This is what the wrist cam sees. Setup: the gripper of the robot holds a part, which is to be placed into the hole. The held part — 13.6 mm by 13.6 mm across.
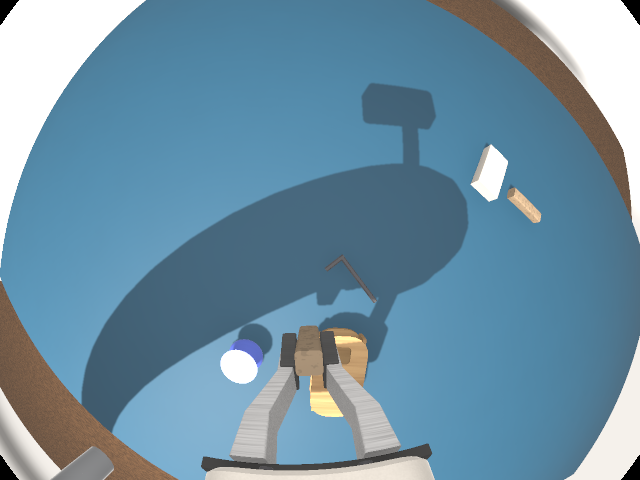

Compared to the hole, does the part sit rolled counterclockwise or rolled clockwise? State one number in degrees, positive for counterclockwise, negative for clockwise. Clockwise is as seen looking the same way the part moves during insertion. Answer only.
8
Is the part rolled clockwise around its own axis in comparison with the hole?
no
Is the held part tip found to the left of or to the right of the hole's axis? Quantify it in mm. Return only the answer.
left, 20.2 mm
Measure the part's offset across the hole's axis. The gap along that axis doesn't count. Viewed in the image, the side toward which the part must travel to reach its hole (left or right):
Right
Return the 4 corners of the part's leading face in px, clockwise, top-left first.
(299, 326), (317, 325), (318, 342), (300, 343)
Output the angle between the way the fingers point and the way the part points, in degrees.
27°
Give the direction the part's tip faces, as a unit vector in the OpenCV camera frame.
[-0.04, 0.15, 0.99]
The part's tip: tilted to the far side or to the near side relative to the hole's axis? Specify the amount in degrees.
far side, 4°
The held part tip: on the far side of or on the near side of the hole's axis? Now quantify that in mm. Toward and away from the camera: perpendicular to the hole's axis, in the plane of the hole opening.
near side, 28.4 mm
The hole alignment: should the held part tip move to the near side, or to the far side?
far side
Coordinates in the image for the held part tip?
(309, 334)
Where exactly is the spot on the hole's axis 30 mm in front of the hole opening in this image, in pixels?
(347, 371)
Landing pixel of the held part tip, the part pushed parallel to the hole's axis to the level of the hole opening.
(308, 329)
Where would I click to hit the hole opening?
(341, 355)
